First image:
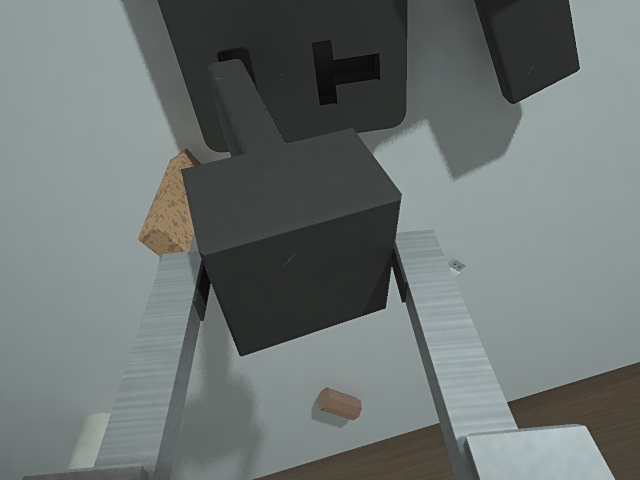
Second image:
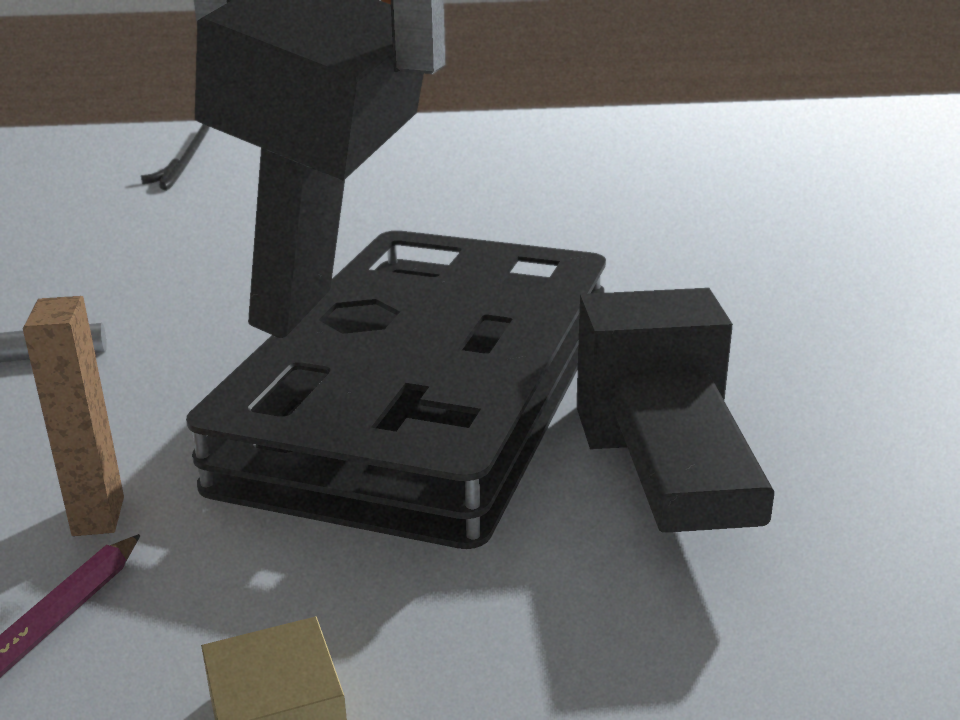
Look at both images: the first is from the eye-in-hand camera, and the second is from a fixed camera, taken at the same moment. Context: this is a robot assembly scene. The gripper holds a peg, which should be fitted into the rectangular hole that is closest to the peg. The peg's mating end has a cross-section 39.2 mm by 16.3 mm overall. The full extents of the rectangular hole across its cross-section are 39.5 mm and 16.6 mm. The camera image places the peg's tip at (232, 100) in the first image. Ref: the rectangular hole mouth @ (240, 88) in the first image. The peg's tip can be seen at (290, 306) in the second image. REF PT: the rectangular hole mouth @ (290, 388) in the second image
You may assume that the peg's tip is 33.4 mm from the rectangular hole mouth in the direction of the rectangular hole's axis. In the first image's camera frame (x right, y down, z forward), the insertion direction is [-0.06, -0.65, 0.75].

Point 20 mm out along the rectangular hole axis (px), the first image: (237, 102)
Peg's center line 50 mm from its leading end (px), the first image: (257, 158)
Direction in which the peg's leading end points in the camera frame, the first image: [-0.33, -0.70, 0.64]
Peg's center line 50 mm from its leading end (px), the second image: (301, 198)
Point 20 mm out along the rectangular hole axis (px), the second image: (285, 343)
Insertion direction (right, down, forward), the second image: [0.01, 0.88, 0.48]
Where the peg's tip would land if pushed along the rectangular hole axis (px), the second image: (298, 380)
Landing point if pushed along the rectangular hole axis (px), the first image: (238, 76)
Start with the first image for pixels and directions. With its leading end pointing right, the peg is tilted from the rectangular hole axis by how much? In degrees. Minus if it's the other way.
-17
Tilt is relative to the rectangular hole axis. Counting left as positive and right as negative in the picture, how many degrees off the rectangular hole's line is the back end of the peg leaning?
-17°
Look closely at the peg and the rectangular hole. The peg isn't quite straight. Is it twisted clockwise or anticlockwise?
clockwise
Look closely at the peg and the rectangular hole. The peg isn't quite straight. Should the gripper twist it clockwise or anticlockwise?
anticlockwise
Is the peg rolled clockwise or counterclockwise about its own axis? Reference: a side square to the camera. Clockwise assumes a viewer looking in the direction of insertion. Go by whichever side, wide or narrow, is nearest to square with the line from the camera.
Clockwise
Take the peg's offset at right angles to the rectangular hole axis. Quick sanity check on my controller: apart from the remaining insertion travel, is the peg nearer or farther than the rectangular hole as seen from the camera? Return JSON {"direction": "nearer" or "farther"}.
{"direction": "nearer"}
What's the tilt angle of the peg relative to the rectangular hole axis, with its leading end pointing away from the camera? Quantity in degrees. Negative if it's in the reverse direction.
-1
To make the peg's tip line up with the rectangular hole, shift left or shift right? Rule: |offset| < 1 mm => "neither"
Right
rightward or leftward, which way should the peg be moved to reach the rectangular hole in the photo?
rightward
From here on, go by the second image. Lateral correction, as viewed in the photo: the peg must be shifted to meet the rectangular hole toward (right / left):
Left
